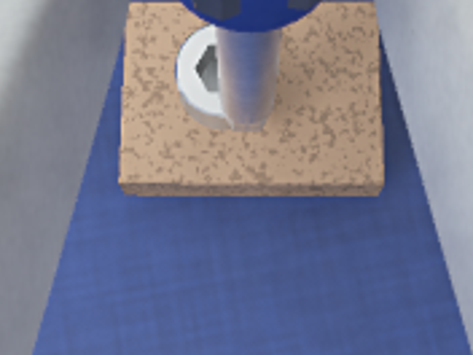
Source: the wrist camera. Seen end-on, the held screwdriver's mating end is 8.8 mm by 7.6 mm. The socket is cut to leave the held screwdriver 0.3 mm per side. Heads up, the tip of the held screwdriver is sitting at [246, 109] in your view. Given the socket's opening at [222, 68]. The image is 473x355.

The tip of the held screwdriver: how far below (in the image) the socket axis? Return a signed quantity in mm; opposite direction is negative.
7.0

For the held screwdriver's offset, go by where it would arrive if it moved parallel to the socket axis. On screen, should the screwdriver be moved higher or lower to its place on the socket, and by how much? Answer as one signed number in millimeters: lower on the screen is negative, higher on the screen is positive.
+7.0 mm
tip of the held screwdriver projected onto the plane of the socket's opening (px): [246, 109]
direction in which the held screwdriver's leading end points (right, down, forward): [-0.01, 0.39, 0.92]

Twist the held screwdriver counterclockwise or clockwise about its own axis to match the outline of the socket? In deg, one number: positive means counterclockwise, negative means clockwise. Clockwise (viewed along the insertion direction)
-0.3
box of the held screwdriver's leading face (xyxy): [225, 90, 268, 129]
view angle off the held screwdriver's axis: 12.0°
